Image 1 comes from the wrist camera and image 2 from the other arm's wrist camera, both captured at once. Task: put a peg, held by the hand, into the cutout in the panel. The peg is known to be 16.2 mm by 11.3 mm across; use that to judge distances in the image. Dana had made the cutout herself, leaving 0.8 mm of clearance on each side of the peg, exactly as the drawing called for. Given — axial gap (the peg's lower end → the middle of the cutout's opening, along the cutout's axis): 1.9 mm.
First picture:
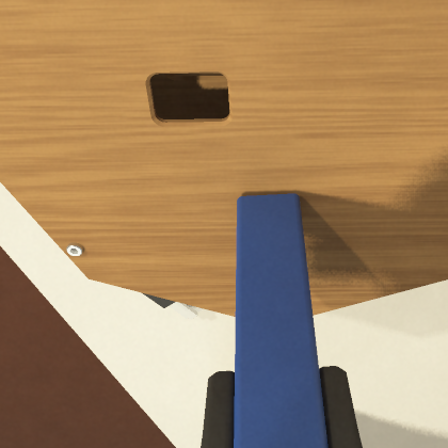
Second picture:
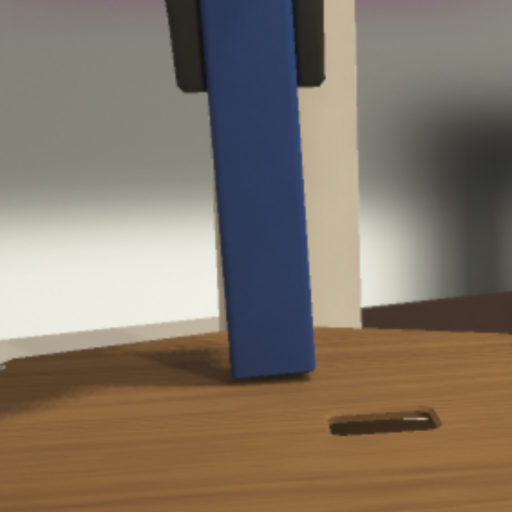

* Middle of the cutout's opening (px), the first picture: [190, 100]
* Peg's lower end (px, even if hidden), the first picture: [268, 211]
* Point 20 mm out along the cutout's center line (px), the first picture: [180, 151]
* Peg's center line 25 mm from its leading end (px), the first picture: [272, 276]
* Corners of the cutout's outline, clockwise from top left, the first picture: [147, 75], [226, 74], [230, 123], [155, 124]
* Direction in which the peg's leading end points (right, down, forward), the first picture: [-0.02, -0.63, 0.78]
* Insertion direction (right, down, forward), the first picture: [0.02, -0.68, 0.73]
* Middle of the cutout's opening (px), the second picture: [381, 419]
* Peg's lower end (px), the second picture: [273, 367]
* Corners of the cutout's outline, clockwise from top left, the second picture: [326, 412], [427, 405], [439, 427], [332, 435]
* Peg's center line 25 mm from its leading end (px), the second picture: [263, 243]
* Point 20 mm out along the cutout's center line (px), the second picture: [379, 304]
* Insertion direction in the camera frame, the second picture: [0.01, 0.99, 0.14]
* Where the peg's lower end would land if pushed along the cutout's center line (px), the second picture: [273, 377]
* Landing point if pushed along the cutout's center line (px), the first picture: [268, 206]
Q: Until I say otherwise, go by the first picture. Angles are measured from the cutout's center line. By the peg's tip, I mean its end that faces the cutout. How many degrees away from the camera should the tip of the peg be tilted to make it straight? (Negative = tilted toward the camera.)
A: -4°
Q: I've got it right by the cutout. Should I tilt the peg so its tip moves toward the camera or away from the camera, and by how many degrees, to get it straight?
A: Tip toward the camera, 4°
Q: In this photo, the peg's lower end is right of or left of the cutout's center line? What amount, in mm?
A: Right, 21.5 mm
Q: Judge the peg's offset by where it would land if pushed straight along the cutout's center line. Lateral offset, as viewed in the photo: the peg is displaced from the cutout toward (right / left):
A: Right
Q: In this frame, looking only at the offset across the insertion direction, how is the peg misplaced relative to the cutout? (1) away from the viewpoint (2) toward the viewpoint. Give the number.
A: 1
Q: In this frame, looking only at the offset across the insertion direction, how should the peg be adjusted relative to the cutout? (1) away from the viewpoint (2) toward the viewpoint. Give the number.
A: 2
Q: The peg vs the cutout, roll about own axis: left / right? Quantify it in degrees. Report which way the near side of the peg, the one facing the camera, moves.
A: Left, 1°
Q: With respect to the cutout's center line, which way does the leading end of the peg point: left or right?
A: Left
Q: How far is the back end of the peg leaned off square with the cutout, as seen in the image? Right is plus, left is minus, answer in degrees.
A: 2°
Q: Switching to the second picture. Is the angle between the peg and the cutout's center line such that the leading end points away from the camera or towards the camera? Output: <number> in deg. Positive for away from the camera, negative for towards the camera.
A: +4
